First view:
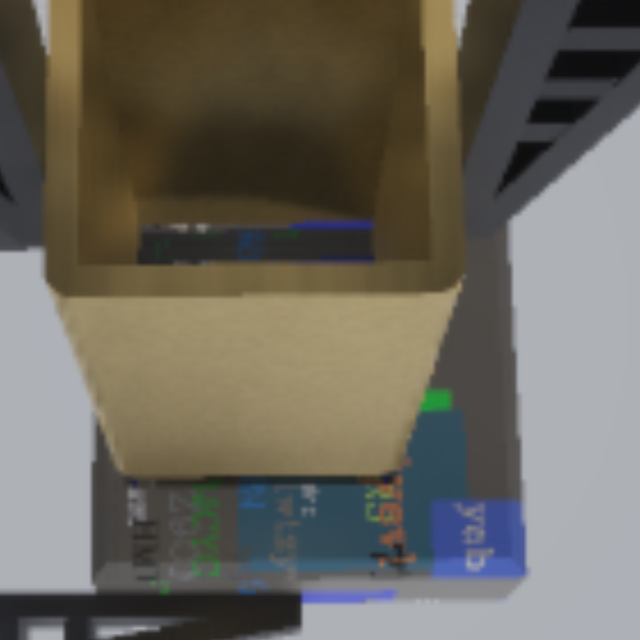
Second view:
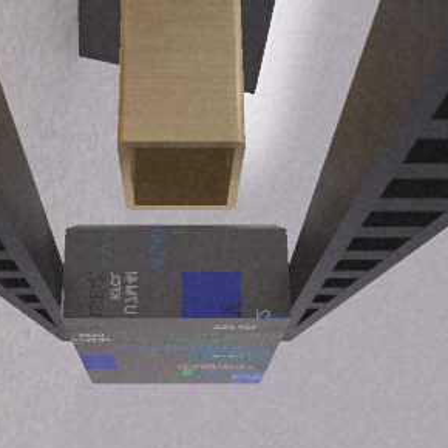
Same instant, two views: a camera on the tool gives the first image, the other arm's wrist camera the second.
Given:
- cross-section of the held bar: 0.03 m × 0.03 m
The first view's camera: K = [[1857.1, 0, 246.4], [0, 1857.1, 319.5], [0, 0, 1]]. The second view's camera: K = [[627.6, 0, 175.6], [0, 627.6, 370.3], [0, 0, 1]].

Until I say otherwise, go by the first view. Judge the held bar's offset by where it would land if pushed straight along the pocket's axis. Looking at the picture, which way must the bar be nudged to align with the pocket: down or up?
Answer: Up
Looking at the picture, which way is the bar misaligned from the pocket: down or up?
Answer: Down
